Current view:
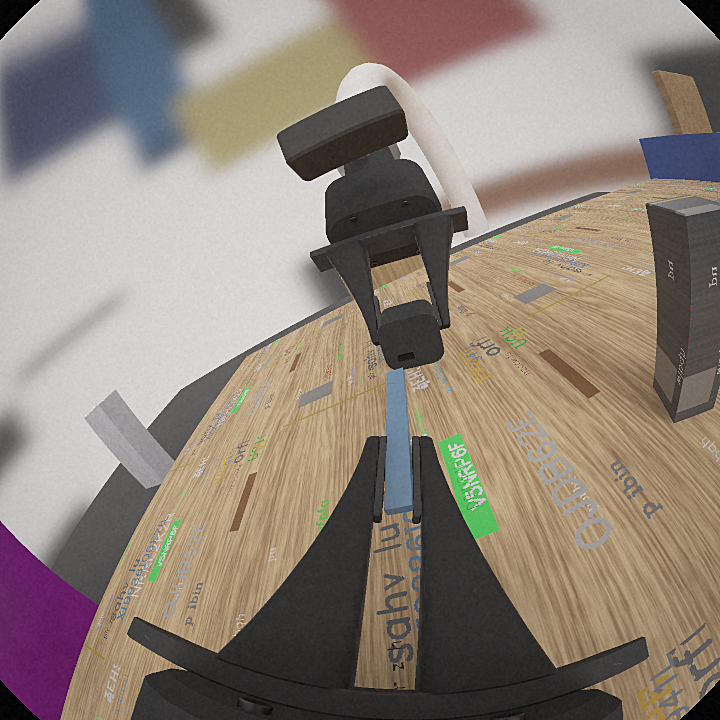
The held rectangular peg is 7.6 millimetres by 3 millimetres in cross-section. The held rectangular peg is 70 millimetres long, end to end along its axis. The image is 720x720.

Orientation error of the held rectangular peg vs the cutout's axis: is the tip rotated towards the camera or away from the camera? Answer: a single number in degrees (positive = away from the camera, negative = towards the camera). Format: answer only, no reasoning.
0
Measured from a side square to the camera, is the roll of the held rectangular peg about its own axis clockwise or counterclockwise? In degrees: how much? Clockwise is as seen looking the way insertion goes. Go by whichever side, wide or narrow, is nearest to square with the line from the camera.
counterclockwise, 17°
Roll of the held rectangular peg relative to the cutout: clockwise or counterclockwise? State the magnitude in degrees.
counterclockwise, 4°
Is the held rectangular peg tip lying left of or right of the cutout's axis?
left
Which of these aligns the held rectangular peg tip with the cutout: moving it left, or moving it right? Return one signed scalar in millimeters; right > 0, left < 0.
4.7
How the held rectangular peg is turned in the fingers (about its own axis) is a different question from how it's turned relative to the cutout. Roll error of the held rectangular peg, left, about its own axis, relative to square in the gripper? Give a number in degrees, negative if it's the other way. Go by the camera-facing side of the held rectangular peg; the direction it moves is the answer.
19
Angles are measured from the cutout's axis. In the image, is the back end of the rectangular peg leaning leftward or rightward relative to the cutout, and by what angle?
Rightward, 2°
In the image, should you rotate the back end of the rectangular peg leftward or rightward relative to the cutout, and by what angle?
Leftward, 2°
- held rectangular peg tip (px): [395, 372]
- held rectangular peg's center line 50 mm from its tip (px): [398, 455]
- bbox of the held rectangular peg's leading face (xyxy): [386, 367, 404, 377]
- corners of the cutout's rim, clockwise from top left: [396, 355], [413, 351], [415, 358], [398, 362]
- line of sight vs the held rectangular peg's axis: 31°
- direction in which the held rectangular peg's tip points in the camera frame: [0.08, -0.48, 0.87]
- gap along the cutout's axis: 14.0 mm
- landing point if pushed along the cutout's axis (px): [396, 357]
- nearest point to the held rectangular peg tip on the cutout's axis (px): [406, 372]
